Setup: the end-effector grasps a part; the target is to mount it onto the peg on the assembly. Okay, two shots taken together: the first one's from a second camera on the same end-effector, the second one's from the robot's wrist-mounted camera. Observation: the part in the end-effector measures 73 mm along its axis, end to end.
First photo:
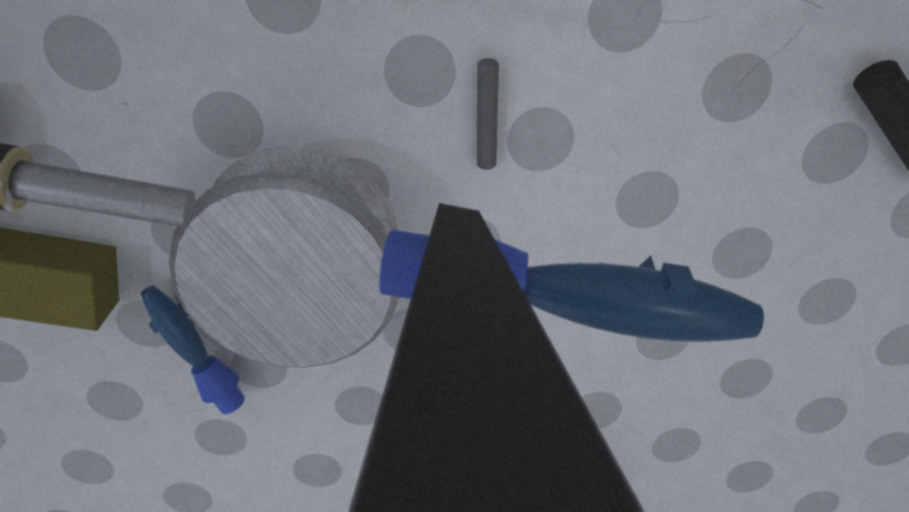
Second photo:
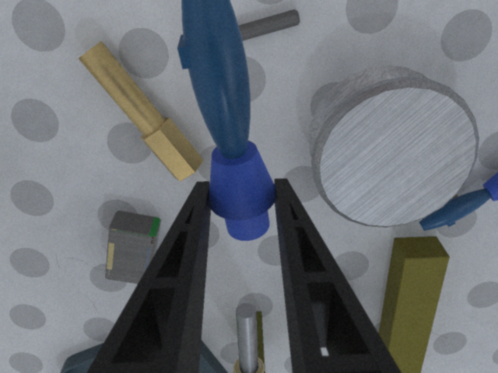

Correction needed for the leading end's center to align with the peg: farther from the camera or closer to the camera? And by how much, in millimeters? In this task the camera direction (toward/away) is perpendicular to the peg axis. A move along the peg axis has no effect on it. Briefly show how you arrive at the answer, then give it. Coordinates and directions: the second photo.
The second photo: leading end at (248, 226), peg at (245, 310)
The first photo: leading end at (386, 261), peg at (189, 209)
Let g be the gap along the axis, d the offset away from the second photo's camera, and s the offset to the right in the second photo
s ≈ 2.2 mm
In the second photo it looks 24.6 mm out along the axis: 0.7 g + 0.72 d - 0.01 s = 24.6
In the first photo it looks 37.0 mm out along the axis: 0.97 g + 0.22 d + 0.13 s = 37.0
Solving: g = 38.6 mm, d = -3.3 mm
Final answer: Farther, 3.3 mm
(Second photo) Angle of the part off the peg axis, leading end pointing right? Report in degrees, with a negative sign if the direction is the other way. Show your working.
Leading end at (248, 226)
50 mm back along its center line: (218, 72)
If it were straight, that would be at (241, 59)
The difference has a component of 22.6 px left
At about 4.19 px/mm, that's 22.6 / 4.19 = 5.4 mm
Its back end leans asin(5.4 / 50) = 6° that way, so its leading end points right
Final answer: 6
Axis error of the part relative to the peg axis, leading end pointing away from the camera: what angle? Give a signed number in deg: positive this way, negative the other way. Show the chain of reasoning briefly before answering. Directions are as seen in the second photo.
If it were straight, the part would be seen about 55° from end-on
It's seen about 46° from end-on
Its back end leans 55 - 46 = 9° closer to the camera, so its leading end points farther from the camera
Final answer: 9
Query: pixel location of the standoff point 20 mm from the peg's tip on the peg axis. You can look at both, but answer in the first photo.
(294, 227)
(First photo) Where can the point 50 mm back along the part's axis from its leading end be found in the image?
(638, 302)
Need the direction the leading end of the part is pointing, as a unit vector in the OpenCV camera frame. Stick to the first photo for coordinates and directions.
[-0.99, -0.16, 0.04]
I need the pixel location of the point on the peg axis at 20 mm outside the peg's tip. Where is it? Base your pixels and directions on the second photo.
(243, 266)
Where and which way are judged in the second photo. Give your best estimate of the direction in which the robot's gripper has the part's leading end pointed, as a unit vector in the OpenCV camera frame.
[0.14, 0.77, 0.62]
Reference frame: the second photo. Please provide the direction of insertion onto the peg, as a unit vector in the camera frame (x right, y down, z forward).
[0.03, 0.87, 0.50]
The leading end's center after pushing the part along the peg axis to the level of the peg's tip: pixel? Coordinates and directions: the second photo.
(252, 317)
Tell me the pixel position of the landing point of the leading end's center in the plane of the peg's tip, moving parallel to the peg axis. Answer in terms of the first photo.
(183, 227)
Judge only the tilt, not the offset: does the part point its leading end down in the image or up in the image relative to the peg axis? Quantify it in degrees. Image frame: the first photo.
Down, 1°
